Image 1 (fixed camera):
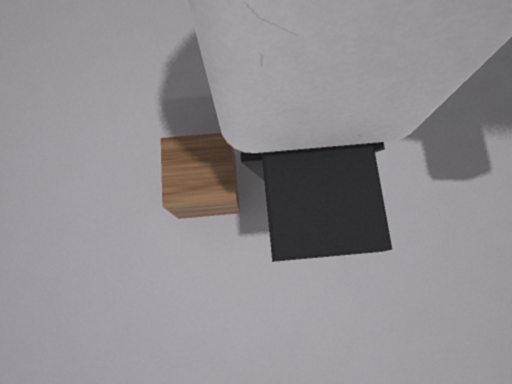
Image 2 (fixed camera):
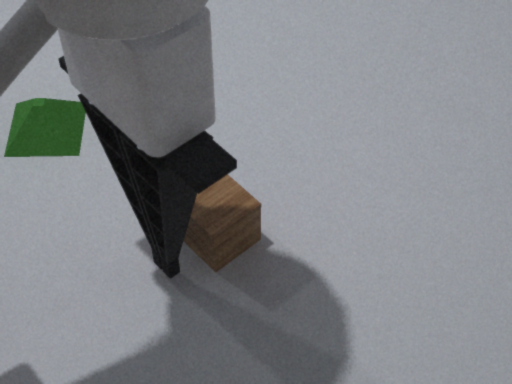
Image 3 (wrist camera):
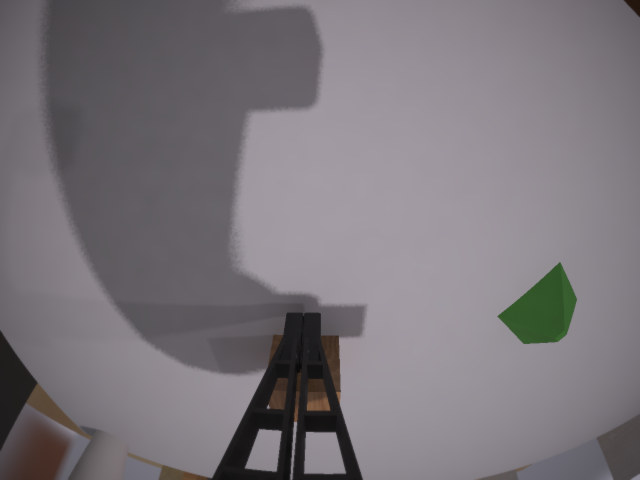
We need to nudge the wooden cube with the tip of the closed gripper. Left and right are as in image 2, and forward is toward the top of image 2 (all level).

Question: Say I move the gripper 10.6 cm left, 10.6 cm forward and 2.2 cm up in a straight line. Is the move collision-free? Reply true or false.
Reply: true
